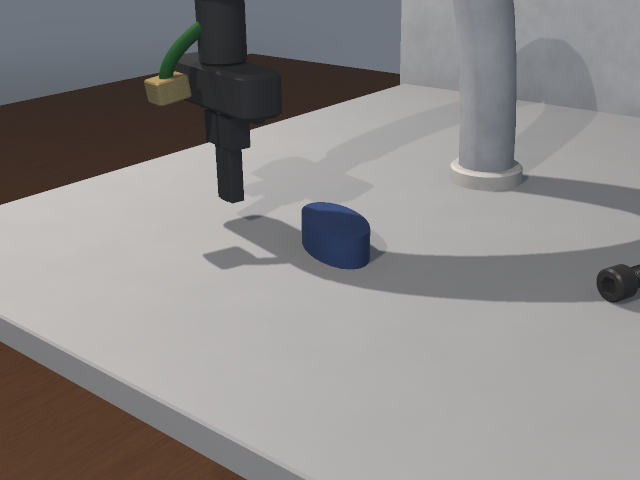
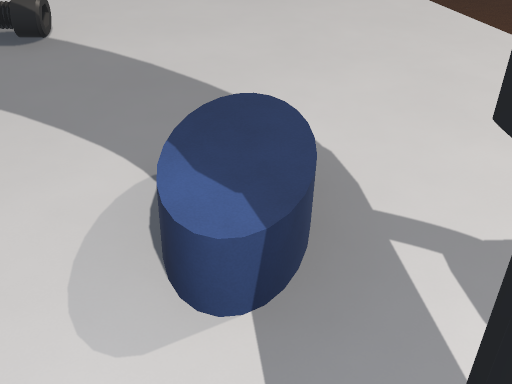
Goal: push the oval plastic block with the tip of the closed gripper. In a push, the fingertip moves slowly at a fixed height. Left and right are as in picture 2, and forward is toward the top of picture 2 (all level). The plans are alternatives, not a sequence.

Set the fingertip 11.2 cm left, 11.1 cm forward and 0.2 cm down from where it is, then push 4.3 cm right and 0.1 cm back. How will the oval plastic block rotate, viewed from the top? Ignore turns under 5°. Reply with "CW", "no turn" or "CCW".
CCW

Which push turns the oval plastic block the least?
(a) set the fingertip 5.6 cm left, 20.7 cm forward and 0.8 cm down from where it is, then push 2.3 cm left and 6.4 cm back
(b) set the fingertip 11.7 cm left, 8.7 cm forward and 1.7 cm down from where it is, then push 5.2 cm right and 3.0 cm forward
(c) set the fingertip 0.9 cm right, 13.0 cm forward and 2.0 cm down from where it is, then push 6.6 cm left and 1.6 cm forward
(b)

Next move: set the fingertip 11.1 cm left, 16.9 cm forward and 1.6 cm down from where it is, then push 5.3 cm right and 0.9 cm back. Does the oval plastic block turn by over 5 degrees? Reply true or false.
true

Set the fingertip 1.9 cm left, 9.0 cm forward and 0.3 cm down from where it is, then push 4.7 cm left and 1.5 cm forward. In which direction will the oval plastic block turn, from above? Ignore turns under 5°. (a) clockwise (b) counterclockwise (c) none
a

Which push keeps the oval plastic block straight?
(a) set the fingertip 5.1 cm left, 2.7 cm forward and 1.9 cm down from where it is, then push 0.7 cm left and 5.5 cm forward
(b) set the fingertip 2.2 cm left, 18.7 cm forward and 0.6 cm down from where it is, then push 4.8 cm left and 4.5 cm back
(a)

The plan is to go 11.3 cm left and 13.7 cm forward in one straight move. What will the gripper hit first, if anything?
The oval plastic block
